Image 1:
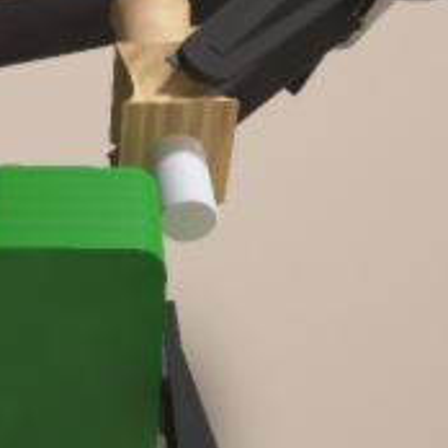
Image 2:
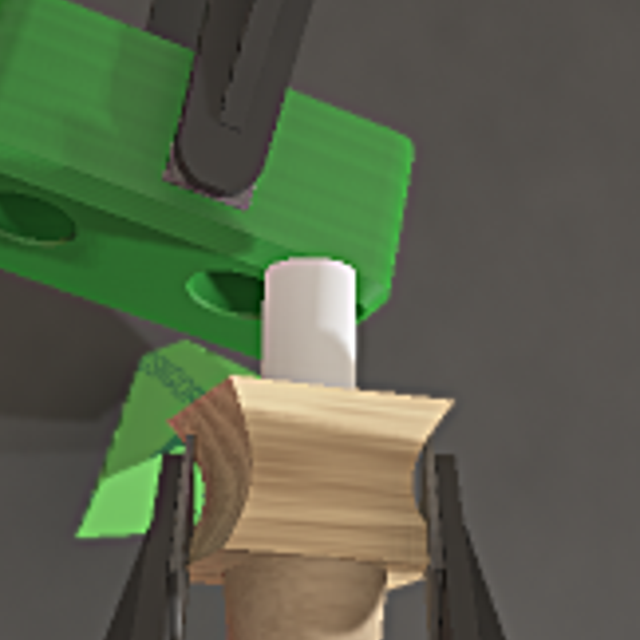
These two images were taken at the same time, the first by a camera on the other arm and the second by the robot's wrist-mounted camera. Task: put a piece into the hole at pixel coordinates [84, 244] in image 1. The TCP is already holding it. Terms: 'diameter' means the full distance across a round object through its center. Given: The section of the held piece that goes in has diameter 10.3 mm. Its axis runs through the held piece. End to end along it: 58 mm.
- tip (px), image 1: (187, 221)
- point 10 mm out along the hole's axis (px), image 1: (84, 208)
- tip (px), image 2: (310, 272)
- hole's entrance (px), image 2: (237, 295)
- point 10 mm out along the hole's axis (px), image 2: (219, 373)
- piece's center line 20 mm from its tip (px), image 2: (307, 454)
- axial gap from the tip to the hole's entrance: 3 mm
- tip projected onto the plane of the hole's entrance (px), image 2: (314, 251)
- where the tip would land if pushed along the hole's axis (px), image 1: (189, 231)
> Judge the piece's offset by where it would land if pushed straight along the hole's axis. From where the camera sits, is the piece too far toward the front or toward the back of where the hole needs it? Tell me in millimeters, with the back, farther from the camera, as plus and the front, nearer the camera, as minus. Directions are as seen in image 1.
-1 mm
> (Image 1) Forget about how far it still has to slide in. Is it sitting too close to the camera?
Yes
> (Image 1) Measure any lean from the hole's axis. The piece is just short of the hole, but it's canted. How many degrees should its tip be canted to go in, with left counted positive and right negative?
+2°
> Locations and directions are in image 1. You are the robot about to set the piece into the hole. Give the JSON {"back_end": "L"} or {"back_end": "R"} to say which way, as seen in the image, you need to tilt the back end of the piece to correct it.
{"back_end": "R"}
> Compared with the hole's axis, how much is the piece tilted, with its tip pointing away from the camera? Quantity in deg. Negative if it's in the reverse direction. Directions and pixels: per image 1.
13
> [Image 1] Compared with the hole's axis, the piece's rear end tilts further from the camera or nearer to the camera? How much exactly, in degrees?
13° nearer
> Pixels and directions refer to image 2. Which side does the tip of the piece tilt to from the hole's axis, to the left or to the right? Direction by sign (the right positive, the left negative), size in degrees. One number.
-11
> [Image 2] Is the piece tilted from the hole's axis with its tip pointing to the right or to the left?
left
